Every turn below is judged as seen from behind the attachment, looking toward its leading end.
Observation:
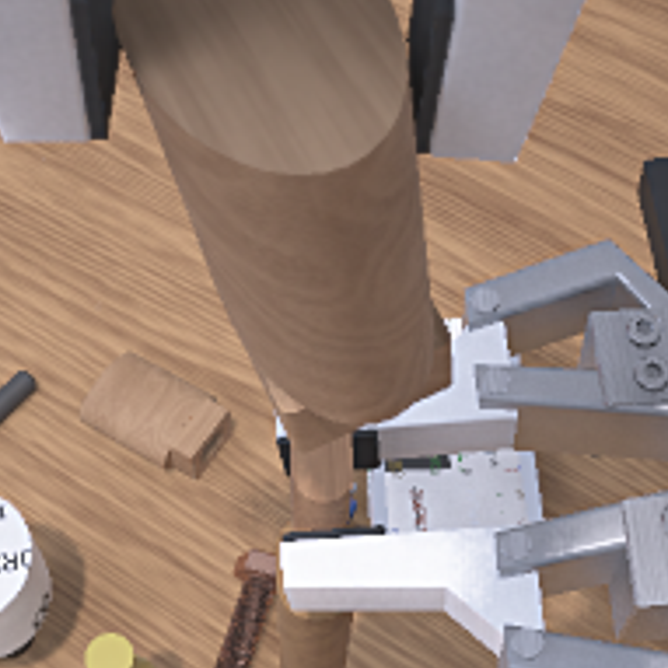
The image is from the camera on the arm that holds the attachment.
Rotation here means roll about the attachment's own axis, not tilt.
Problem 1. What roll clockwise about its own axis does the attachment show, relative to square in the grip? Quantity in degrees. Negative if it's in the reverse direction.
-25
